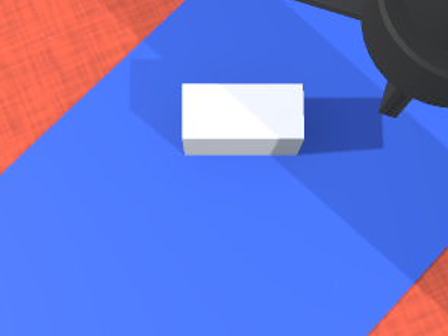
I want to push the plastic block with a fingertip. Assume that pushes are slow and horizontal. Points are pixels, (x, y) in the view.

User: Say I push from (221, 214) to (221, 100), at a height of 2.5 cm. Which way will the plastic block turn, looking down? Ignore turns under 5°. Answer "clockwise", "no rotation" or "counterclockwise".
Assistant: clockwise
